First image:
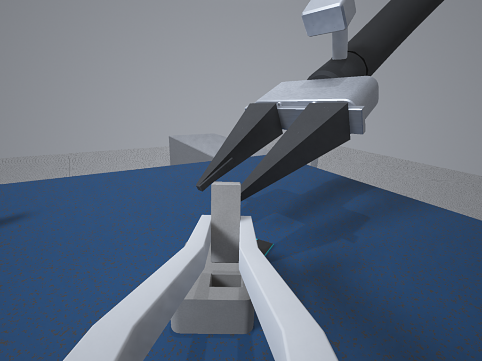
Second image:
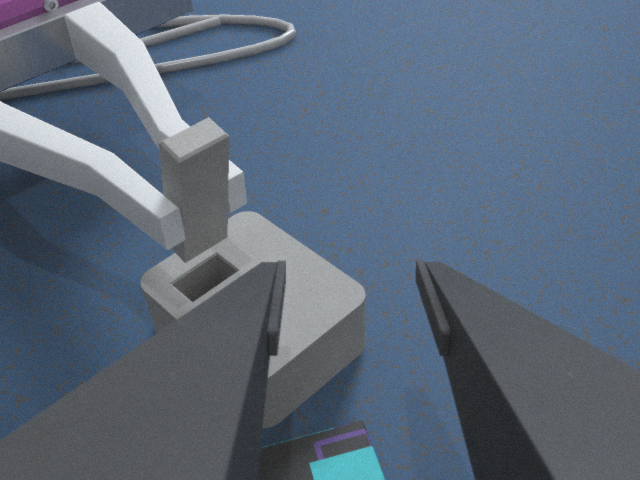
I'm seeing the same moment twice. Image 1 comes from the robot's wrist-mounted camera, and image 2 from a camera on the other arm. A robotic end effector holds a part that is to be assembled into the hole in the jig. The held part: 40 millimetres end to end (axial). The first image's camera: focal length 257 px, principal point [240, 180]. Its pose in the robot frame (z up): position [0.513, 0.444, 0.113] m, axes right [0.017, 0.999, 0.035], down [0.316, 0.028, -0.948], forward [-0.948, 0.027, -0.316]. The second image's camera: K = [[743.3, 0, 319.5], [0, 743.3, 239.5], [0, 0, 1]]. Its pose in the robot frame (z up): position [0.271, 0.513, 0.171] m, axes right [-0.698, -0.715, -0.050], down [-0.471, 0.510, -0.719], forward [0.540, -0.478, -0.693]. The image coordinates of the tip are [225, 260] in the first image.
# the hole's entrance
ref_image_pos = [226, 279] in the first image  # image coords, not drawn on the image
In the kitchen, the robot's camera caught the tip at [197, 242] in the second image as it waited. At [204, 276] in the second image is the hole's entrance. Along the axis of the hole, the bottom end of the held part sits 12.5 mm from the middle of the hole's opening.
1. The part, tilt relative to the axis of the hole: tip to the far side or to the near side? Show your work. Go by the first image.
If it were straight, the part would be seen about 54° from end-on
It's seen about 67° from end-on
Its back end leans 67 - 54 = 13° to the far side, so its tip points to the near side
Answer: near side

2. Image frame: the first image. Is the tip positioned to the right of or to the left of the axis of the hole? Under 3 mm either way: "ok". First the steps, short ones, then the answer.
Tip at [225, 260], hole at [226, 279]
Gap along the axis ≈ 12.5 mm
Pushed straight in, it lands at [225, 280]
Its miss has a component of 1.3 px left
Scale that way ≈ 1.92 px/mm
Offset = 1.3 / 1.92 = 0.7 mm
Answer: ok

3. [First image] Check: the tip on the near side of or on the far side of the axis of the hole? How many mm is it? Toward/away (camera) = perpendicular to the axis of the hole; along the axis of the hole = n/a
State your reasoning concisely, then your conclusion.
The first image: tip at [225, 260], hole at [226, 279]
The second image: tip at [197, 242], hole at [204, 276]
Let g be the gap along the axis, d the offset away from the first image's camera, and s the offset to the right in the first image
s ≈ -0.7 mm
In the first image it looks 9.3 mm out along the axis: 0.77 g + 0.64 d = 9.3
In the second image it looks 9.4 mm out along the axis: 0.7 g - 0.61 d - 0.36 s = 9.4
Solving: g = 12.6 mm, d = -0.6 mm
Answer: 0.6 mm to the near side
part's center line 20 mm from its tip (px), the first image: [226, 221]
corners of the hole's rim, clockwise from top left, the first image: [212, 273], [241, 274], [241, 286], [210, 286]
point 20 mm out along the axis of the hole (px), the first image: [227, 246]
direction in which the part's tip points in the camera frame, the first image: [-0.02, 0.99, 0.10]
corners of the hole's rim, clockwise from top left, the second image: [171, 283], [216, 253], [237, 270], [192, 301]
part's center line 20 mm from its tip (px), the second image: [196, 193]
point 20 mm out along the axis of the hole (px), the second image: [192, 224]
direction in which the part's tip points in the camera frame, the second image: [-0.11, 0.60, 0.79]
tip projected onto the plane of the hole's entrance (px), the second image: [205, 274]

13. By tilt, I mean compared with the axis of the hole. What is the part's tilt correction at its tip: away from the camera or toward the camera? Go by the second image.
The tip needs 11° toward the camera.

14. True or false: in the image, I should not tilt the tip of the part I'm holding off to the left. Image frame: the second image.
True

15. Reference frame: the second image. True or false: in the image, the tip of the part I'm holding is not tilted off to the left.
False
